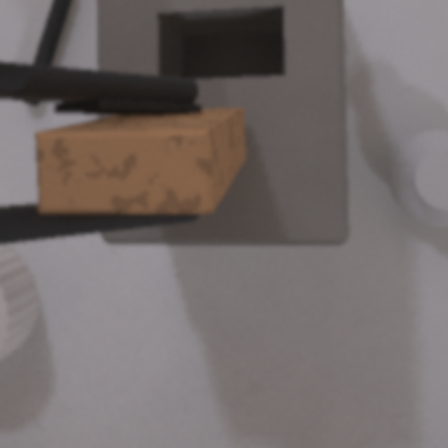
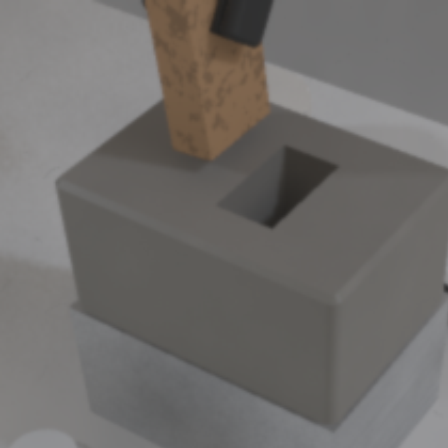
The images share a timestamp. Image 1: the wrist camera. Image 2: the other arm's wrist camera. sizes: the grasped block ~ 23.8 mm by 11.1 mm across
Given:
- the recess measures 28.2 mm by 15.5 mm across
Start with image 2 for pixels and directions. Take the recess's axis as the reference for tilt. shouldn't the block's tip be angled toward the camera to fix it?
no

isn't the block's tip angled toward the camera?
yes

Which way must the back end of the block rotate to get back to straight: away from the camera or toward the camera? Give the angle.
Toward the camera, 3.4°

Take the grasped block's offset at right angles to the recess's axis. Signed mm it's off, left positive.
12.4 mm

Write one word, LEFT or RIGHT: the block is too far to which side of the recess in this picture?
LEFT

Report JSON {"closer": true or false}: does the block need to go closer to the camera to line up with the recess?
{"closer": true}

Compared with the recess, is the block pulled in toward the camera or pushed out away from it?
Pushed out

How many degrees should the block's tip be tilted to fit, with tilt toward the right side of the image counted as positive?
-4.9°

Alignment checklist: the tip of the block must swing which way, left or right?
left
